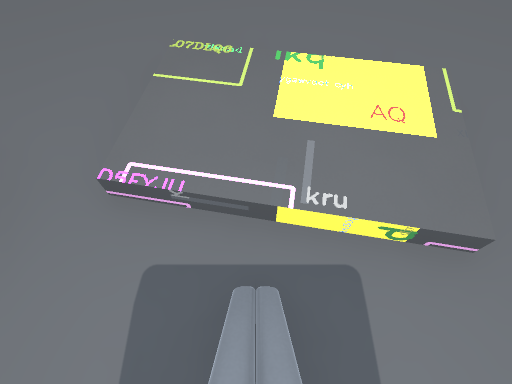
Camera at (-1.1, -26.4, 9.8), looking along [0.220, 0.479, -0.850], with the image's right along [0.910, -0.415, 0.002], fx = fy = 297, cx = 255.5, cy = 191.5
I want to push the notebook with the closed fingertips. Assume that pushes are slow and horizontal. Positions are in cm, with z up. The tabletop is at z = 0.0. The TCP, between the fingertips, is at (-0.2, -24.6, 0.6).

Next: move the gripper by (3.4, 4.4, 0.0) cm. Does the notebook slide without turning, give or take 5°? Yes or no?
Yes
